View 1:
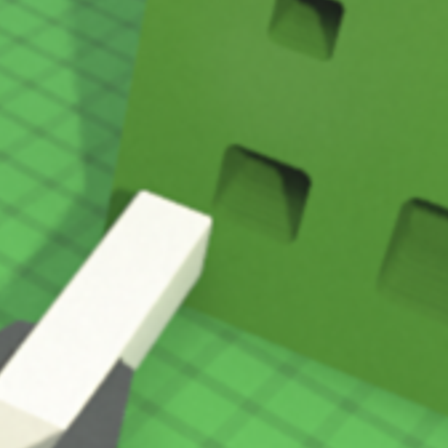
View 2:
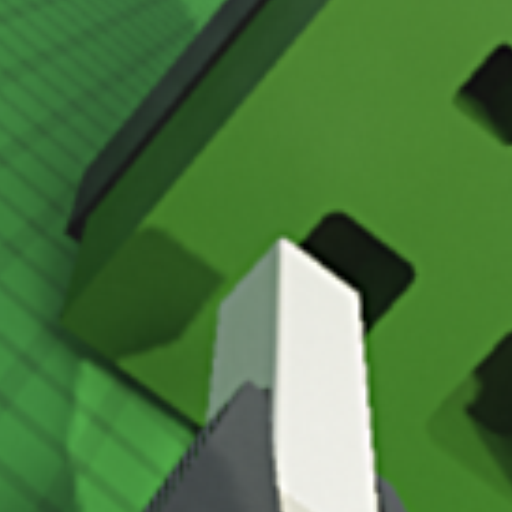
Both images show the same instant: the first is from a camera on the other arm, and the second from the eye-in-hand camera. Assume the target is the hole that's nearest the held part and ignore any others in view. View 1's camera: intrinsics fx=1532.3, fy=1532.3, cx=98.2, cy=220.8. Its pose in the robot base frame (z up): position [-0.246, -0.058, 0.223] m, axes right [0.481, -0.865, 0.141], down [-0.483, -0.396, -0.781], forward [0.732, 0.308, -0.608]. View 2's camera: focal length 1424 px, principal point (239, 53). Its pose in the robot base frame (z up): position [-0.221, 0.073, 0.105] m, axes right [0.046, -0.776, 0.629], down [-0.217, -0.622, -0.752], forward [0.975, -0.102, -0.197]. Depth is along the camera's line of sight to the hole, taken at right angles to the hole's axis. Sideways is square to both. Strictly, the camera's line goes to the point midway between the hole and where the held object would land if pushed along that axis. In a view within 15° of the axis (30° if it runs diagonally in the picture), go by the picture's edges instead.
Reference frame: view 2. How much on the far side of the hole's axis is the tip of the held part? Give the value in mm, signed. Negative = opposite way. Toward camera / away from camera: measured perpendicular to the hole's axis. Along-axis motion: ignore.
-6.8
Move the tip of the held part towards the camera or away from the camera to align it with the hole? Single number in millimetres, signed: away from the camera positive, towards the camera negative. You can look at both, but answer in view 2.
6.8
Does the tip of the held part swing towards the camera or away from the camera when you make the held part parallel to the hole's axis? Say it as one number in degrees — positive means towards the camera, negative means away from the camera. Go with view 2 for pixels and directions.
-3
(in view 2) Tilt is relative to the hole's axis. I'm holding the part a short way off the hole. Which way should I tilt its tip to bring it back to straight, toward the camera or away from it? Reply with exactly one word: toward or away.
away
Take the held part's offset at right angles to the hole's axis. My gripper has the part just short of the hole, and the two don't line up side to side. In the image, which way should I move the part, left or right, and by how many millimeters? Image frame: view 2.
Right, 8.8 mm
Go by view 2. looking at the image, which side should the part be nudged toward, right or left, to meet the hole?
right
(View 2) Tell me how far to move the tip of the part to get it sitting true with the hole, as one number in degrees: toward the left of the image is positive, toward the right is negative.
2°
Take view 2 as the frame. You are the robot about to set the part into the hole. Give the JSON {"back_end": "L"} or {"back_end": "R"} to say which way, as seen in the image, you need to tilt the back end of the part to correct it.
{"back_end": "R"}
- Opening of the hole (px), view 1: (260, 194)
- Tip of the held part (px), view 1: (170, 233)
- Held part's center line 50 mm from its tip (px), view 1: (54, 394)
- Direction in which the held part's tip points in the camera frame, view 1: [0.44, -0.55, 0.71]
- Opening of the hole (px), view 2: (341, 280)
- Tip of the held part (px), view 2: (288, 302)
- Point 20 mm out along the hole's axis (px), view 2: (350, 333)
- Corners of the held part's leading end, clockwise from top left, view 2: (281, 236), (360, 296), (295, 366), (216, 307)
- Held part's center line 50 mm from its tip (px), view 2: (285, 501)
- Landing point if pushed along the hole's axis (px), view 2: (284, 248)
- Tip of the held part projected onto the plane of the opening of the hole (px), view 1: (210, 181)
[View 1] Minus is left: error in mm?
-9.9 mm
